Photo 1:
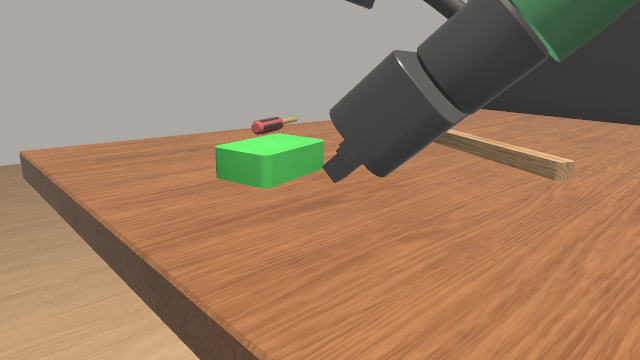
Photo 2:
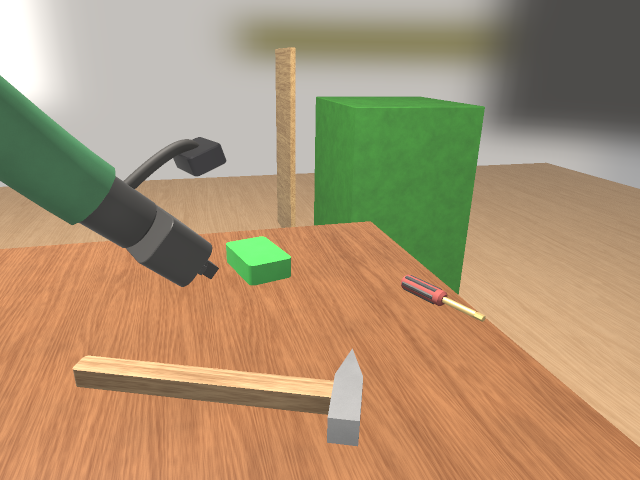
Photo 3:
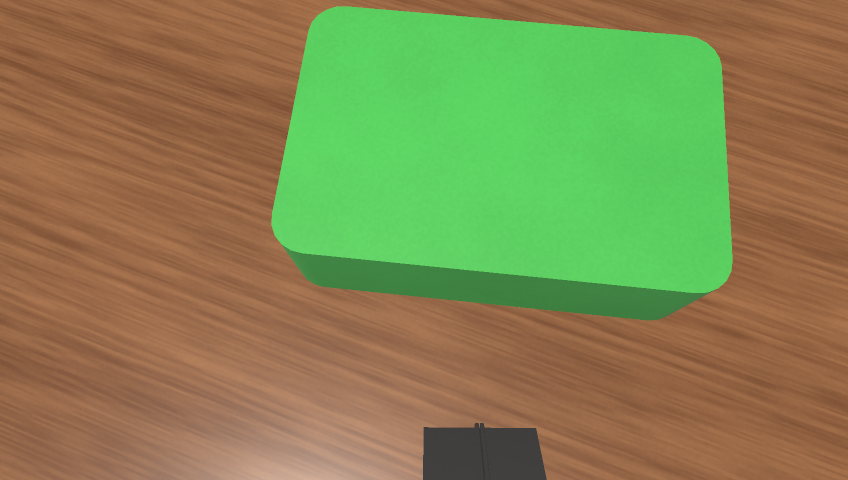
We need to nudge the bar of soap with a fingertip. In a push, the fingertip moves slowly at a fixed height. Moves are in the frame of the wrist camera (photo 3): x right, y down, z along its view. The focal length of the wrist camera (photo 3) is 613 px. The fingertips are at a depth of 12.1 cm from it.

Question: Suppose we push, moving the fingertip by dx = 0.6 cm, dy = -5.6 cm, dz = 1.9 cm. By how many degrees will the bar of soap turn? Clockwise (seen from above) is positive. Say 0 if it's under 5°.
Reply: 0
